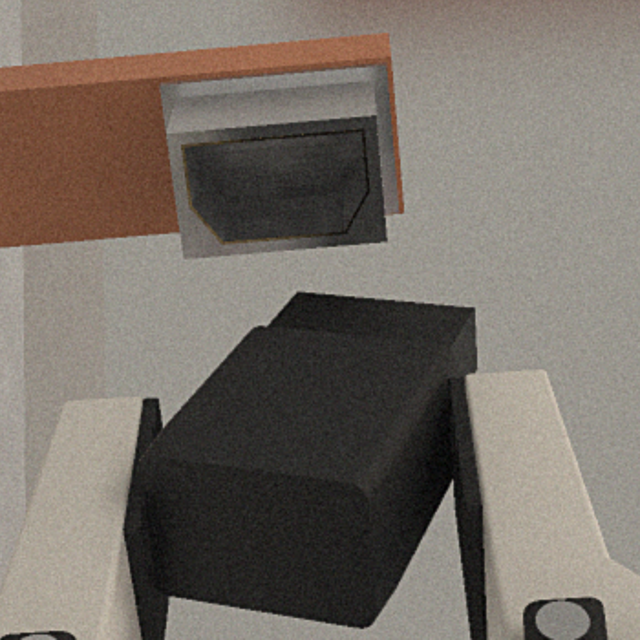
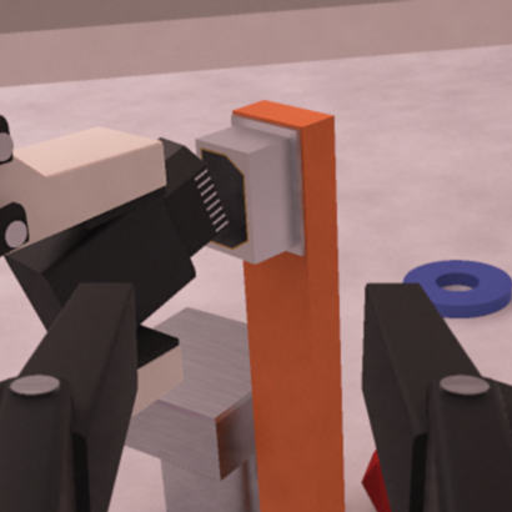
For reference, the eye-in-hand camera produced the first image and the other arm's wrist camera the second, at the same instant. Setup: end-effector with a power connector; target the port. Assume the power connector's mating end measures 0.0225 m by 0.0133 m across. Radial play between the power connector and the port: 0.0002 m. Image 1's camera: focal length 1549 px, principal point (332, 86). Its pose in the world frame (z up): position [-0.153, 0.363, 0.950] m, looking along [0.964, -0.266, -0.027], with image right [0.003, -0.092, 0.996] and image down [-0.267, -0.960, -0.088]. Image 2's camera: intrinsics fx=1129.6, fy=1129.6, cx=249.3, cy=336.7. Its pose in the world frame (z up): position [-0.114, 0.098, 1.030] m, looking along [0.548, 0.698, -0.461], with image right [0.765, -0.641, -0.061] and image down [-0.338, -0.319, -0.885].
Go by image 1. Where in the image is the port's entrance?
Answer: (278, 188)
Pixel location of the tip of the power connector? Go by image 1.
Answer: (388, 348)
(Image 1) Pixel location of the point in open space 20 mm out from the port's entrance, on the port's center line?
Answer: (273, 255)
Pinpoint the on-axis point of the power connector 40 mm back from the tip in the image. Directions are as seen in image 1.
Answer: (262, 529)
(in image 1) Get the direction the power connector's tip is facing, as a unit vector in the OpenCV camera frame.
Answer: [0.34, -0.29, 0.89]
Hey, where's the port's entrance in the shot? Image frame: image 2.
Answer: (225, 201)
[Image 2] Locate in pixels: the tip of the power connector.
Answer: (198, 186)
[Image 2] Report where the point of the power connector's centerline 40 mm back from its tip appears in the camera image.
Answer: (56, 302)
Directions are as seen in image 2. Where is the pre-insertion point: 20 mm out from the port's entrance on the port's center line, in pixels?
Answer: (159, 227)
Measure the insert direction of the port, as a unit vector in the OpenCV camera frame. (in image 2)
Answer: [0.72, -0.36, 0.59]
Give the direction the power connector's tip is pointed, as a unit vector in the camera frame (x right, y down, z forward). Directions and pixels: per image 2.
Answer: [0.69, -0.62, 0.37]
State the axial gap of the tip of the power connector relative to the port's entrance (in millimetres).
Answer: 19 mm
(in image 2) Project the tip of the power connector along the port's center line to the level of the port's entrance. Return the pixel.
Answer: (264, 162)
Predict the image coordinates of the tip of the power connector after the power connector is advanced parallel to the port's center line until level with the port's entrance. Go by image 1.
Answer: (382, 277)
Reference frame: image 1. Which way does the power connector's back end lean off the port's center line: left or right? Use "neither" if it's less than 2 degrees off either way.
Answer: Left
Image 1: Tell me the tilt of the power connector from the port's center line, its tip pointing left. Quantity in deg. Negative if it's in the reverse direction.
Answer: -20
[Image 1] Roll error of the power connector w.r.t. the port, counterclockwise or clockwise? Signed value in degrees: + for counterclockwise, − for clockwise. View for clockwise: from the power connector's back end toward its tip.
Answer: -1
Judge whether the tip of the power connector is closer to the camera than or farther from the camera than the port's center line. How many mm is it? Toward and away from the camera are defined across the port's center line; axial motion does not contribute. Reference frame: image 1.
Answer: Farther, 13 mm
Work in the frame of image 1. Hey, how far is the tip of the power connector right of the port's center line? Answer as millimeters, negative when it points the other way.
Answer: 14
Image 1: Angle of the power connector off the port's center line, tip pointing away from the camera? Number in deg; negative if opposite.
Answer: 1
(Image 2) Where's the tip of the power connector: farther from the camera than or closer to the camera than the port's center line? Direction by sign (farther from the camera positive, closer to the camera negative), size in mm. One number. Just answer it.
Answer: -18
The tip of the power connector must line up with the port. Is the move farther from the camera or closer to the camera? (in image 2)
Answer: Farther
